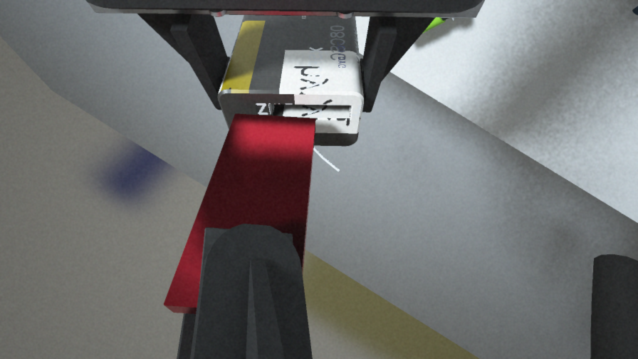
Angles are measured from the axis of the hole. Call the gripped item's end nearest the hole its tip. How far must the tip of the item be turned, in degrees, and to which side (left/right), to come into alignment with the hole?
2 degrees, left
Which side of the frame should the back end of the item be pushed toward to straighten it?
Right
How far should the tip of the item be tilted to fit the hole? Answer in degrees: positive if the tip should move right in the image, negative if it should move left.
-2°
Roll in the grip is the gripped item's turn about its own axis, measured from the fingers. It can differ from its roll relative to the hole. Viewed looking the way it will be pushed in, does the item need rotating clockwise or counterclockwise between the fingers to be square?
clockwise
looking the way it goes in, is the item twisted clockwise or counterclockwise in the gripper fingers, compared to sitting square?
counterclockwise
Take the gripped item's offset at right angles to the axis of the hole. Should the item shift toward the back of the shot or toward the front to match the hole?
Toward the front
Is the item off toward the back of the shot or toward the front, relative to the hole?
Toward the back
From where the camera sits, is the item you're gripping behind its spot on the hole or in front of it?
Behind
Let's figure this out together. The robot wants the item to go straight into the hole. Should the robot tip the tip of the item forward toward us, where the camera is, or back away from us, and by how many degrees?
Forward toward us, 5 degrees.
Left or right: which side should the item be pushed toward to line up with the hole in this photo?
right
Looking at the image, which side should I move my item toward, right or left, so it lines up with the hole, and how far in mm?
Right, 12.4 mm
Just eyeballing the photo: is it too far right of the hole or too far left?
It's too far left.
